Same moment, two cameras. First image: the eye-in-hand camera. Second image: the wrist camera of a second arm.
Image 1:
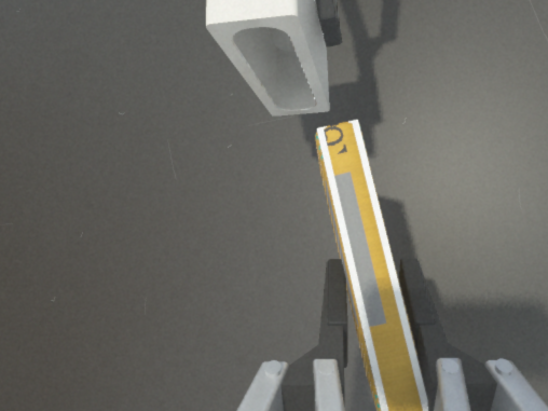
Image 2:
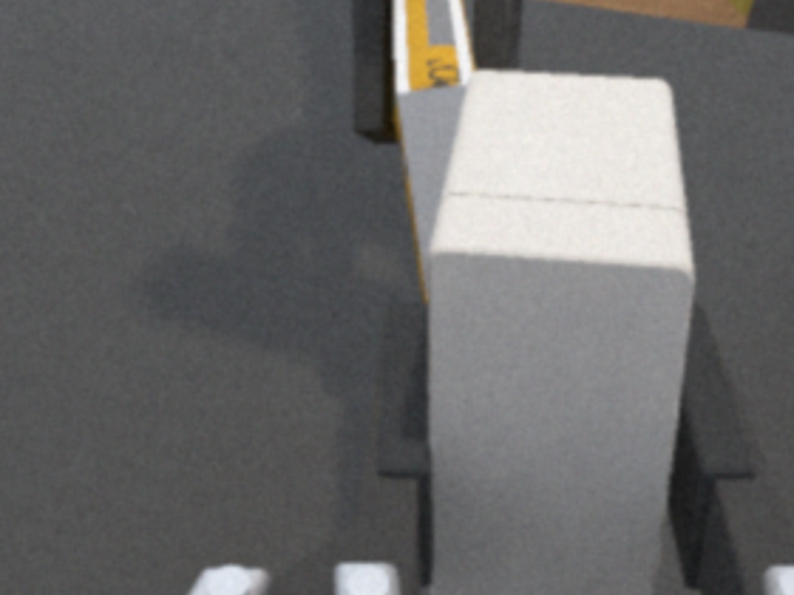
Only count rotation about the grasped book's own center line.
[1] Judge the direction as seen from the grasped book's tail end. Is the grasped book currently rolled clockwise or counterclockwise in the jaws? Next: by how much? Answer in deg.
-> 0.4° clockwise
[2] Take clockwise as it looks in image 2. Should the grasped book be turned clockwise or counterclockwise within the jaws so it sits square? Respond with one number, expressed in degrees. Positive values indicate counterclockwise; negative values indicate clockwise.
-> -0.4
